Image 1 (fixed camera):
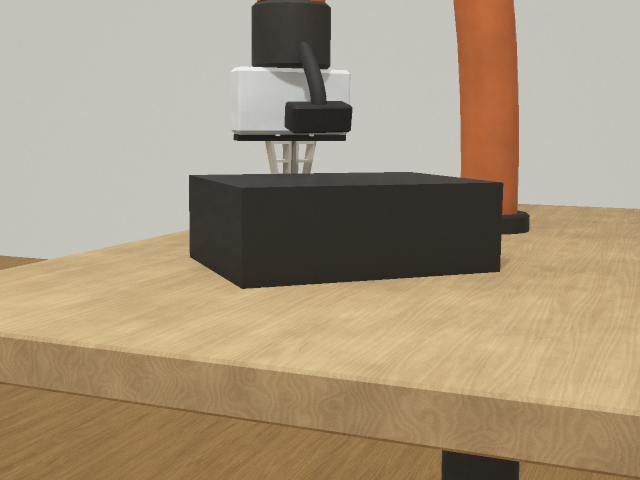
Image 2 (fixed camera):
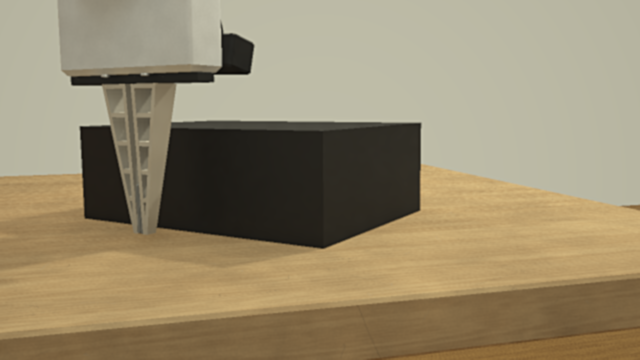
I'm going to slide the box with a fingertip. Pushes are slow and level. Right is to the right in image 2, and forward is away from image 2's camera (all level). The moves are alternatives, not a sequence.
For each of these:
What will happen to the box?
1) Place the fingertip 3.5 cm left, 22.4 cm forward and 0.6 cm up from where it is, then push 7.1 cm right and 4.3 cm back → It slides, and turns clockwise by about 10° (seen from above).
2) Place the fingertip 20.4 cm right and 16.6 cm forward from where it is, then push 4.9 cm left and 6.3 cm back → It slides, and turns clockwise by about 10° (seen from above).
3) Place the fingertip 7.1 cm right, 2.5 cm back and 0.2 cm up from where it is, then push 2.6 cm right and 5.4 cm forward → It slides, and turns counterclockwise by about 10° (seen from above).
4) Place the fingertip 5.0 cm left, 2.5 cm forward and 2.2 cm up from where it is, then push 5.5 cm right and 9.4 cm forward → It slides, and turns clockwise by about 20° (seen from above).
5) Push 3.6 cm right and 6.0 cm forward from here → It slides along with almost no turn.
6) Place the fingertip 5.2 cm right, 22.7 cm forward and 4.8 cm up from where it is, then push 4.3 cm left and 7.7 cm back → It slides, and turns counterclockwise by about 20° (seen from above).
